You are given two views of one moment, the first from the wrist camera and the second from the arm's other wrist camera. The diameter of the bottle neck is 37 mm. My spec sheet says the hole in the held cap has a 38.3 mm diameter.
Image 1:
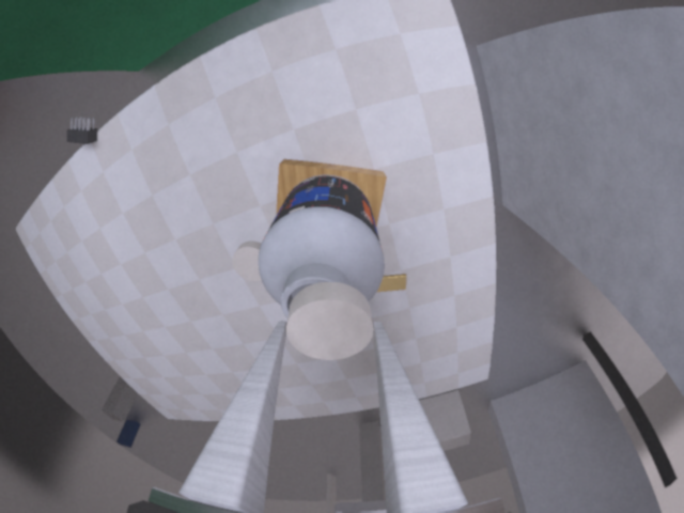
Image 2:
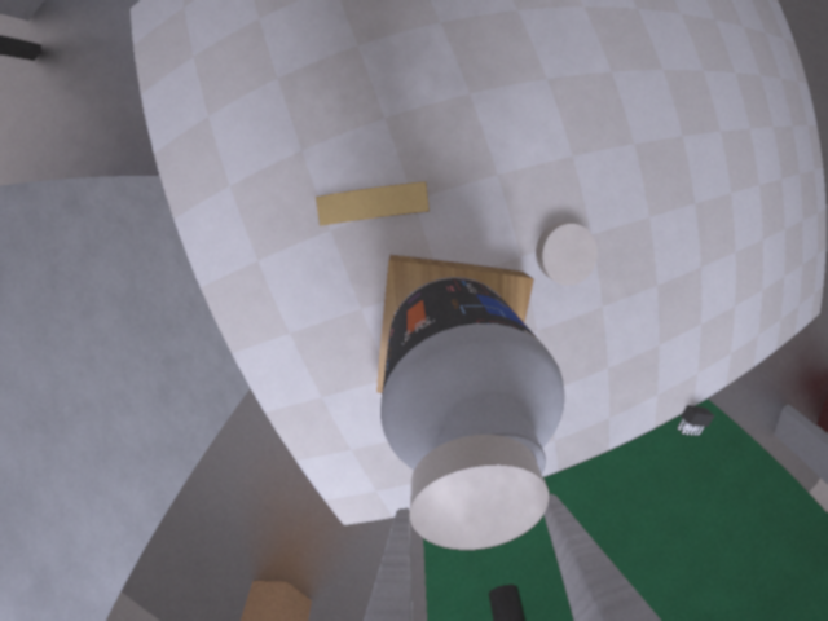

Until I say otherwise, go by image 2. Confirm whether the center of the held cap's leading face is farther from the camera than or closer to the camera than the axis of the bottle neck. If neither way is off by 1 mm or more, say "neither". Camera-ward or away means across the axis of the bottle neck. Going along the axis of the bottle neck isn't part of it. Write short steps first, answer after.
Image 2: leading end at [475, 482], bottle neck at [494, 476]
Image 1: leading end at [329, 314], bottle neck at [316, 307]
Let g be the gap along the axis, d the offset away from image 2's camera, and s the offset to the right in image 2
s ≈ -6.4 mm
In image 2 it looks 0.1 mm out along the axis: 0.75 g + 0.66 d + 0.02 s = 0.1
In image 1 it looks 2.7 mm out along the axis: 0.65 g - 0.69 d + 0.3 s = 2.7
Solving: g = 3.4 mm, d = -3.5 mm
=> closer

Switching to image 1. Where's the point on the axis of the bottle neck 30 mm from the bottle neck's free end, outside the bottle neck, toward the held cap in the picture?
[311, 352]

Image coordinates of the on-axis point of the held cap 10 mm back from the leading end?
[329, 328]

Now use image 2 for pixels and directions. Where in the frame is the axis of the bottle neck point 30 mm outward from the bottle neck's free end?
[514, 550]

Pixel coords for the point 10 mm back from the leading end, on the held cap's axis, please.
[479, 505]

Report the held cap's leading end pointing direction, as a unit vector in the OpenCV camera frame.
[0.02, -0.32, 0.95]

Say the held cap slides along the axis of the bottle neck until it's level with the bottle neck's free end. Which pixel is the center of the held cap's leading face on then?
[473, 474]

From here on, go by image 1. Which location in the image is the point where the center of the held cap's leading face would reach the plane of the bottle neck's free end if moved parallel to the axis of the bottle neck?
[329, 309]

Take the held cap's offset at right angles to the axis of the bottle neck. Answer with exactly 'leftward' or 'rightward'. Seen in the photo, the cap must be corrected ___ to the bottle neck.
leftward

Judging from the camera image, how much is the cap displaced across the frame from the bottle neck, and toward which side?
7.2 mm toward the right
